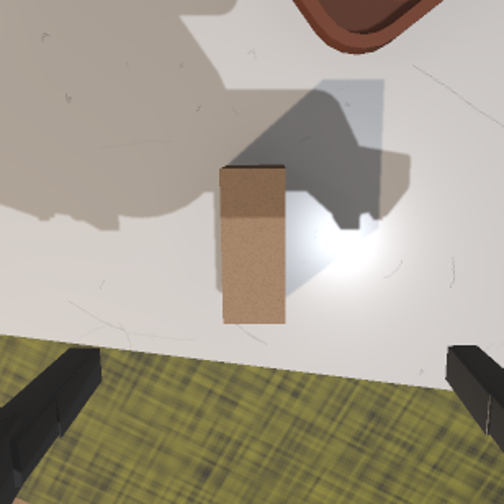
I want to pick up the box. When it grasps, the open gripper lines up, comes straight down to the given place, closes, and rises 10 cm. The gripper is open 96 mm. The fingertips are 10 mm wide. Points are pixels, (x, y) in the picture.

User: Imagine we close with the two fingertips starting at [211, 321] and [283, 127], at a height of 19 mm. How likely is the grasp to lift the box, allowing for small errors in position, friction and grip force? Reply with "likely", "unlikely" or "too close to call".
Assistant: too close to call
